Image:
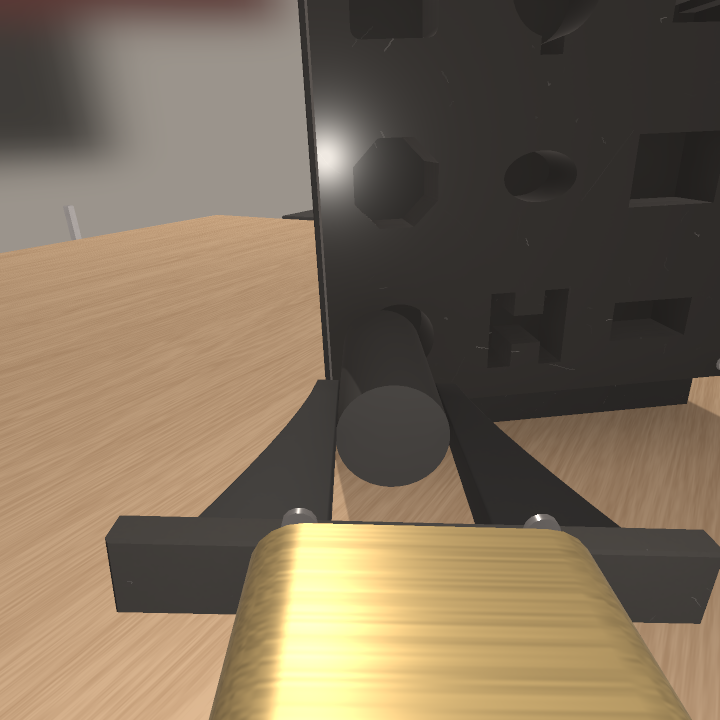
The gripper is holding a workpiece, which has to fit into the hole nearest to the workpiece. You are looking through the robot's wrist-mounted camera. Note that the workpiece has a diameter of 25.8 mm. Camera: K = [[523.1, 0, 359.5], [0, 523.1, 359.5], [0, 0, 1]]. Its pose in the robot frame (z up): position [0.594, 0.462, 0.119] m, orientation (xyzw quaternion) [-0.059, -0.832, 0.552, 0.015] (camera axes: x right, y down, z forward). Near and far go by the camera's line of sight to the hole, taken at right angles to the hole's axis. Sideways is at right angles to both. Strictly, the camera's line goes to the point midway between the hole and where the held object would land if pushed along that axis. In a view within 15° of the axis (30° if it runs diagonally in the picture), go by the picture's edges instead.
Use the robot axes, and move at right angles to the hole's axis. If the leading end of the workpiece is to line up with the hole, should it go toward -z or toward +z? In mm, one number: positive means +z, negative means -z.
-2.1
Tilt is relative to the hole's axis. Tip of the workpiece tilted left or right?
Right
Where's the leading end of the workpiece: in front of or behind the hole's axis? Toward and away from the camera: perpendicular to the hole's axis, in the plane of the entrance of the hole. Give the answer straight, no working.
in front
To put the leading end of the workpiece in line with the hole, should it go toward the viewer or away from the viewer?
away
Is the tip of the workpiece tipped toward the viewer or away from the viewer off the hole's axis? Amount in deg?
away, 5°
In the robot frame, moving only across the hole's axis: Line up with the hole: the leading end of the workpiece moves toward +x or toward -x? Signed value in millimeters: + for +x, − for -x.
-7.8
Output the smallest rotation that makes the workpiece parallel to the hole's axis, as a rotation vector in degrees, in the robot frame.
[-3, 0, 6]
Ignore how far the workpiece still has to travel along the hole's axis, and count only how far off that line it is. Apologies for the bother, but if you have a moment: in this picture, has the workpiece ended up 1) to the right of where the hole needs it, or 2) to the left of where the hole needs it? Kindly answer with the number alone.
2
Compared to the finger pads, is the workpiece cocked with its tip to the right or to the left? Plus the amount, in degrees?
right, 1°
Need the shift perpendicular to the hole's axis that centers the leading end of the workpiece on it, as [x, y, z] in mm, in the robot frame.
[-7.8, 0.0, -2.1]
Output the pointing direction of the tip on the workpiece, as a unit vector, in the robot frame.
[-0.11, -0.99, -0.05]
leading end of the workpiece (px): (381, 347)
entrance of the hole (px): (398, 339)
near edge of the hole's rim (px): (383, 308)
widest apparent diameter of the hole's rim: 73 px
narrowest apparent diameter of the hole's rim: 66 px
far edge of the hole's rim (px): (412, 368)
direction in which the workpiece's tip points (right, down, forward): [0.00, -0.35, 0.94]
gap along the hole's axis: 11.4 mm
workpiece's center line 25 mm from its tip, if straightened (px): (394, 377)
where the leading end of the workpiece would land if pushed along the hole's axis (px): (376, 335)
